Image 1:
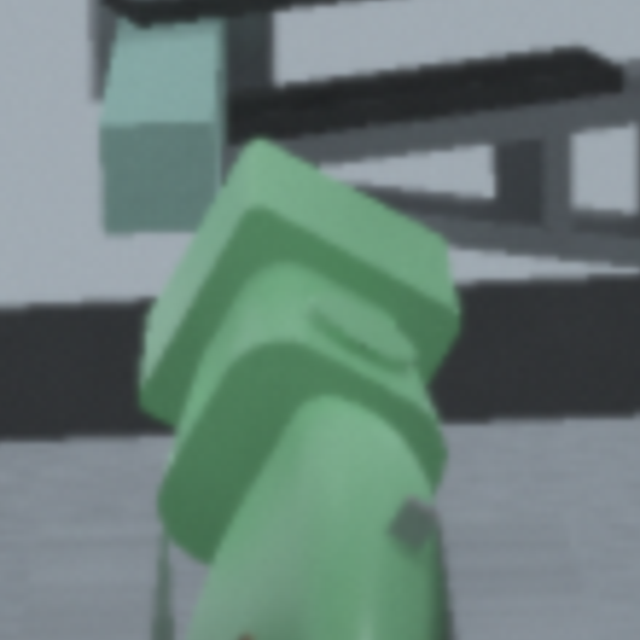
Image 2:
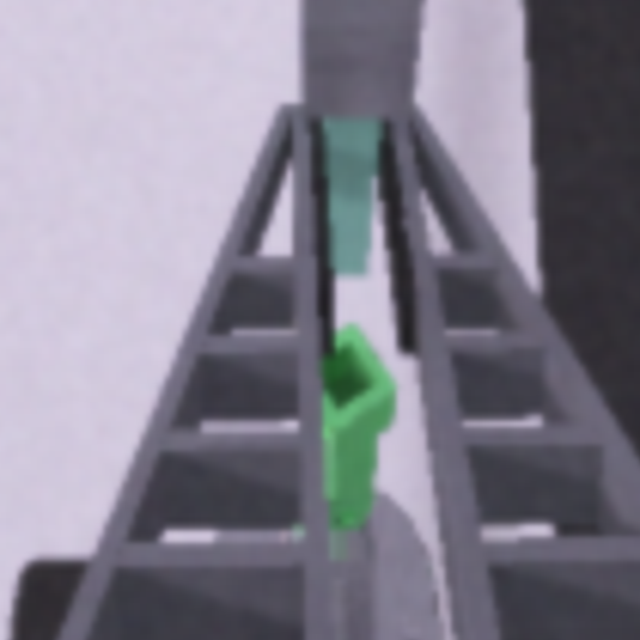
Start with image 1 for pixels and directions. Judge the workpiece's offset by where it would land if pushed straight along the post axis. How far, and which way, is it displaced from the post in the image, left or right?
8 mm right

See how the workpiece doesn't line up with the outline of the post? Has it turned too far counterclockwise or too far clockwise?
clockwise

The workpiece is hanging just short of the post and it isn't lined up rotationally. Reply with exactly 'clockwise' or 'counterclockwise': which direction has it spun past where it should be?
clockwise

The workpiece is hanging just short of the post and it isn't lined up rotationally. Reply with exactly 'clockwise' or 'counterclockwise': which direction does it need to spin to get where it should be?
counterclockwise

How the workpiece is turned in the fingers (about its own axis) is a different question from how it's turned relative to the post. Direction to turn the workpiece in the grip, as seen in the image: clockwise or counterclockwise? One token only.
counterclockwise
